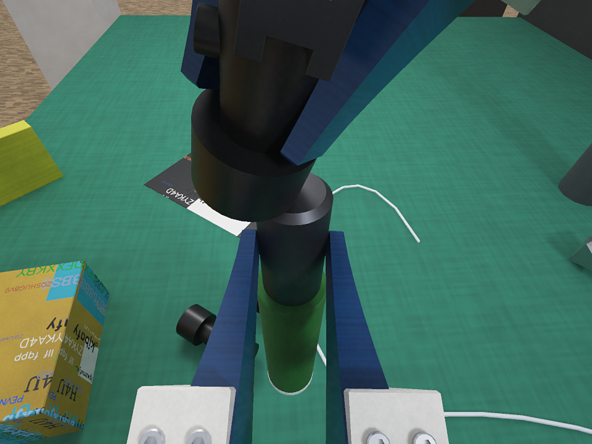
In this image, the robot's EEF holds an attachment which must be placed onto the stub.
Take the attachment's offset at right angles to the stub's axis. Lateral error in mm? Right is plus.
-11.3 mm
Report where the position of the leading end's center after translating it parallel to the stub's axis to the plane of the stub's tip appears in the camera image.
(249, 190)
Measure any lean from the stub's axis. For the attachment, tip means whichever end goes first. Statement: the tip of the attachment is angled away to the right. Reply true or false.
false
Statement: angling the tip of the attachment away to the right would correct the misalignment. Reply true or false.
true
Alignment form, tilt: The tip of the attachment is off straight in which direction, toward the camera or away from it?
The tip is off straight by 12.8° away from the camera.
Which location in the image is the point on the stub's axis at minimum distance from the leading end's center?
(293, 174)
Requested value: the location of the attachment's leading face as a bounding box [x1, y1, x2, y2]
[191, 135, 299, 222]
